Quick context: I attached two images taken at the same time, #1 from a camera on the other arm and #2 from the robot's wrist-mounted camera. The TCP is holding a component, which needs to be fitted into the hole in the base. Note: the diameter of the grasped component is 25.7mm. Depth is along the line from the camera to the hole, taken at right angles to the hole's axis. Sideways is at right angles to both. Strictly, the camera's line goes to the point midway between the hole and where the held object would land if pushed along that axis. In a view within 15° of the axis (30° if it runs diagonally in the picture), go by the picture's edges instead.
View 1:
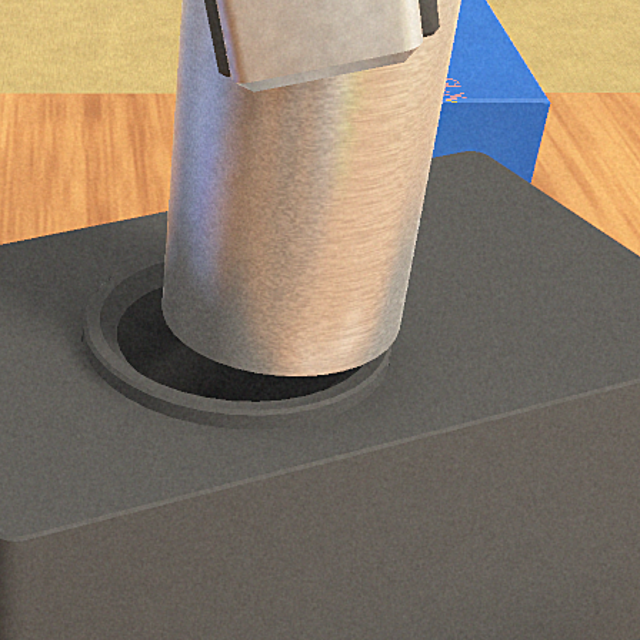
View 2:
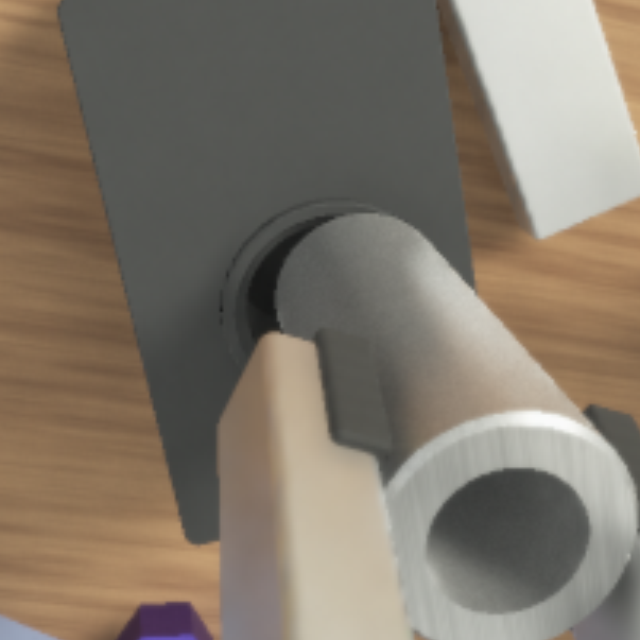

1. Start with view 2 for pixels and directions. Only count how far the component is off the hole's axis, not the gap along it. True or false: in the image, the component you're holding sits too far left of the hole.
False
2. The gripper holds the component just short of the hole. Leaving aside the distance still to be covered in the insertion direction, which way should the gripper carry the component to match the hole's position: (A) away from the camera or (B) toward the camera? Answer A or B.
A
